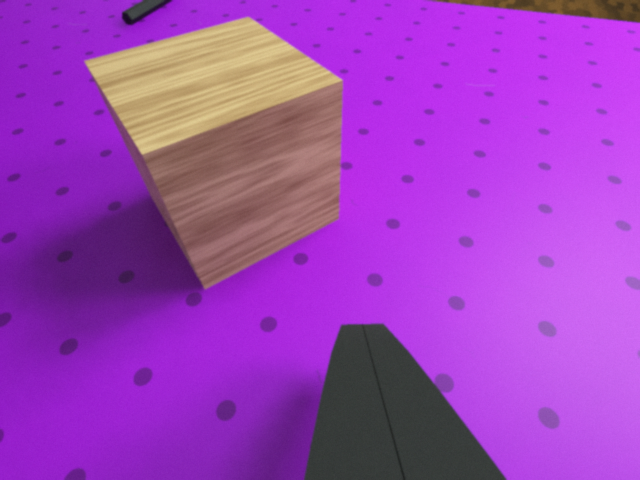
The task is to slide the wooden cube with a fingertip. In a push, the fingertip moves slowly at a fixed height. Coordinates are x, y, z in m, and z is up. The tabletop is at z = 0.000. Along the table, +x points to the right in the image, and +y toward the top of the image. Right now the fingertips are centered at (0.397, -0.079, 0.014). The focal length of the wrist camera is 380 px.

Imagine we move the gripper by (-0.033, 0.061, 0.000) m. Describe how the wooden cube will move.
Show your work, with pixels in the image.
The push goes from (361, 334) to (260, 182).
In the image, it goes mostly up.
The center of mass is at (227, 149). Projected to the push's height, it's at (234, 180).
The push's line passes right of the center of mass.
Pushing up, right of the center of mass, turns it counterclockwise.
Answer: It slides, and turns counterclockwise by about 5° (seen from above).
